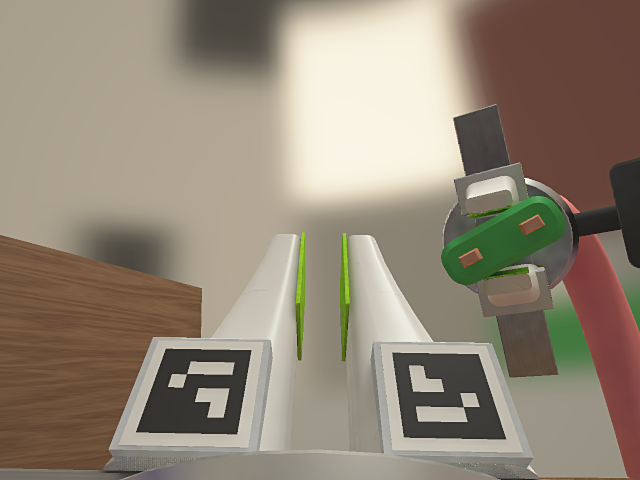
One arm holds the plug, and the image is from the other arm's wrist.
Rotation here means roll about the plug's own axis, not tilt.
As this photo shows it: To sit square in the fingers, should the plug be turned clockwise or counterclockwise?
clockwise
